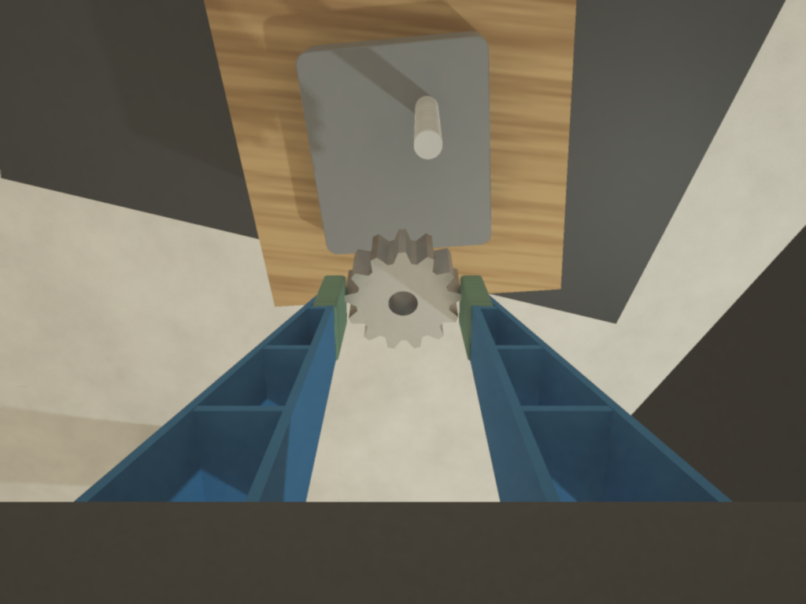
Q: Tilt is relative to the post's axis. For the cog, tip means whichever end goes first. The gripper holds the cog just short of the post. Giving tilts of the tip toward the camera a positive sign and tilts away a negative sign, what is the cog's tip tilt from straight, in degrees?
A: +3.8°
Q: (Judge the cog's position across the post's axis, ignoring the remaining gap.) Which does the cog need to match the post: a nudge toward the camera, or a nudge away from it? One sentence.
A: It needs a nudge toward the camera.
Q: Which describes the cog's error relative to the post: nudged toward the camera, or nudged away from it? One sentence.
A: It's nudged away from the camera.
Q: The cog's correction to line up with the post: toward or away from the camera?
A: Toward
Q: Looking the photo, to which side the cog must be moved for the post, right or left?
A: Right
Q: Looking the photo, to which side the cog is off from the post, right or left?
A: Left
